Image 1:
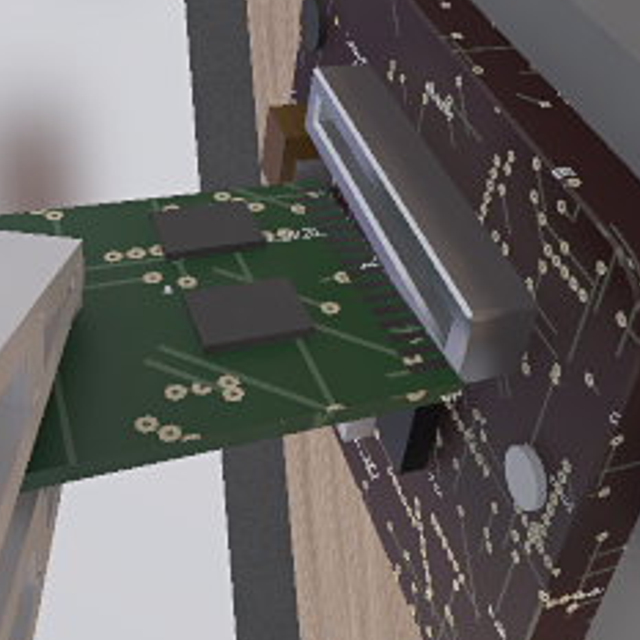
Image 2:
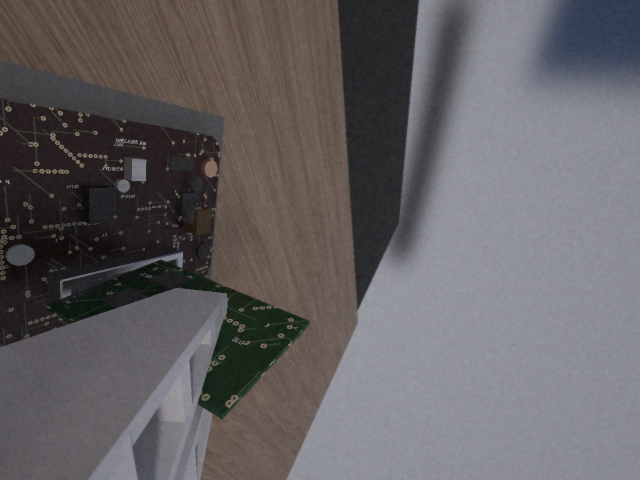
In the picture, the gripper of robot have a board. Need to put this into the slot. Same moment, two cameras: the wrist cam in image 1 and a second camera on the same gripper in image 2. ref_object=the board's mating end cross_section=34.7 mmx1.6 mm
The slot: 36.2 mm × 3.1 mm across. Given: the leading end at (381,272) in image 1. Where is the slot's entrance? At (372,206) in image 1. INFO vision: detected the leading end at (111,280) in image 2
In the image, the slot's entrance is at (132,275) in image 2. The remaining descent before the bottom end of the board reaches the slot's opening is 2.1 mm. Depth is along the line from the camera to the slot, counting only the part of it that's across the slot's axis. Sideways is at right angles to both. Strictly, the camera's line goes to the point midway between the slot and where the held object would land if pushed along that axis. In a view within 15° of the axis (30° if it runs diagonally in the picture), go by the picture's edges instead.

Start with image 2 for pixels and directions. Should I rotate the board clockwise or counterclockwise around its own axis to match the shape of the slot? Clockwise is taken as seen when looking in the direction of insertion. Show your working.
Across its leading end, its midline runs from (46,307) to (160,261)
Matched to the slot, that would run from (44,299) to (160,267)
So it's rolled about 8° counterclockwise
So: clockwise
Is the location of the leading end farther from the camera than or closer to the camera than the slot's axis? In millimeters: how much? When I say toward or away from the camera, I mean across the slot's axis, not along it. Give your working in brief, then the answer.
Image 2: leading end at (111,280), slot at (132,275)
Image 1: leading end at (381,272), slot at (372,206)
Let g be the gap along the axis, d the offset away from image 2's camera, and s the offset downward in image 2
s ≈ 4.2 mm
In image 2 it looks -4.2 mm out along the axis: 0.66 g + 0.75 d - 0.02 s = -4.2
In image 1 it looks -0.1 mm out along the axis: 0.92 g + 0.07 d - 0.38 s = -0.1
Solving: g = 2.2 mm, d = -7.4 mm
So: closer, 7.4 mm
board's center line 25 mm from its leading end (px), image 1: (119,313)
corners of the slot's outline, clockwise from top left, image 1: (317,99), (449,318), (443,343), (314,121)
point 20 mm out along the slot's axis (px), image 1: (180,230)
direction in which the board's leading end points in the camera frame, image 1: [0.91, -0.06, 0.40]
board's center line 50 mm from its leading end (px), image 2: (237,342)
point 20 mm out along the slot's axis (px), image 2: (174,294)
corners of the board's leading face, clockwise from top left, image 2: (45,304), (160,259), (160,263), (46,309)
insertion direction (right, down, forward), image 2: [-0.88, -0.26, 0.38]
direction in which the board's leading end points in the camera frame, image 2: [-0.88, -0.26, 0.38]
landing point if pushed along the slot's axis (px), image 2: (107,278)
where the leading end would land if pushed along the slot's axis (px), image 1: (401,269)
